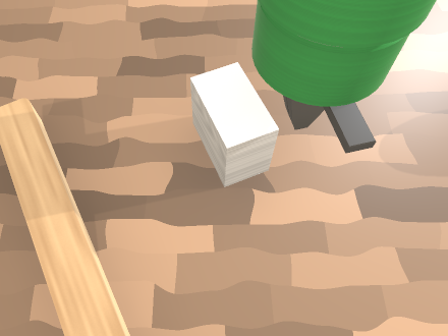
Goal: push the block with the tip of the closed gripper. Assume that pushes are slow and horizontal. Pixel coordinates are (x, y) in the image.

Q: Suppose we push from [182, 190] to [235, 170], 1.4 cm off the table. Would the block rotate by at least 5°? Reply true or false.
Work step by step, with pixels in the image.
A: In the image, it goes mostly right.
The center of mass is at [230, 125]. Projected to the push's height, it's at [230, 134].
The push's line passes below the center of mass.
Pushing right, below the center of mass, turns it counterclockwise.
Answer: true
